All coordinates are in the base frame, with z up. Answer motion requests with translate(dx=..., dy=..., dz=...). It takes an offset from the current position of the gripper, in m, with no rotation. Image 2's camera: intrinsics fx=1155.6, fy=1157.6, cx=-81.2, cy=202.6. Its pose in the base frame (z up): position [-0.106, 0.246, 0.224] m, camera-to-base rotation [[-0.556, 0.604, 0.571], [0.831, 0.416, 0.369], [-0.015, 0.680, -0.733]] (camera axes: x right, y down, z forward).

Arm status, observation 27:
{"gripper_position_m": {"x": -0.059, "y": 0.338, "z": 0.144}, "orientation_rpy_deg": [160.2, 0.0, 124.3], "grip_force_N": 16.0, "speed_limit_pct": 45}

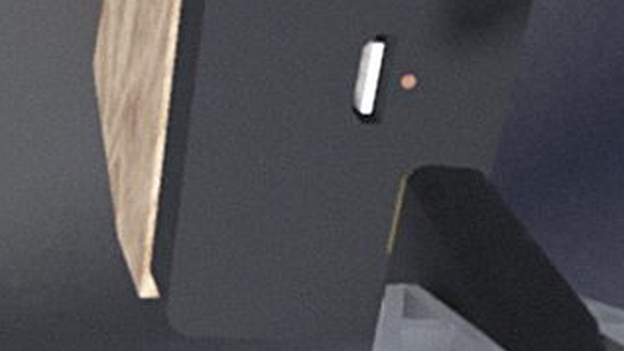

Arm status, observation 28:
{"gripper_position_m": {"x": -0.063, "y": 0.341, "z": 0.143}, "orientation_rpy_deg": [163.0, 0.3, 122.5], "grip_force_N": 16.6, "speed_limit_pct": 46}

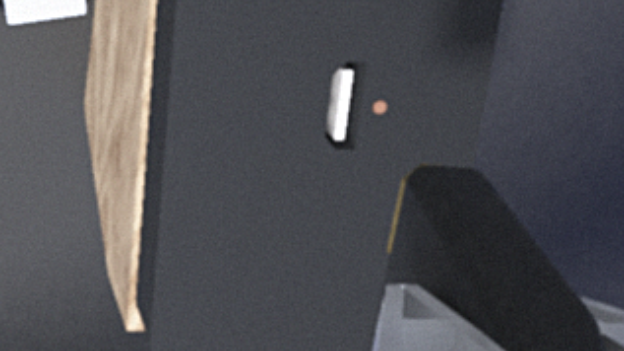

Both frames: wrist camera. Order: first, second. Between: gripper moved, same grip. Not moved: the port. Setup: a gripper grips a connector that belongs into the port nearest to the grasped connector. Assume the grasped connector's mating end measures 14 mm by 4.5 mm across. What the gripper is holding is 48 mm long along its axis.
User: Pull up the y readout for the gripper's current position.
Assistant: 0.341 m
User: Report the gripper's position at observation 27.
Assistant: {"x": -0.059, "y": 0.338, "z": 0.144}
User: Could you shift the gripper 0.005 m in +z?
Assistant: translate(dx=0.000, dy=0.000, dz=0.005)
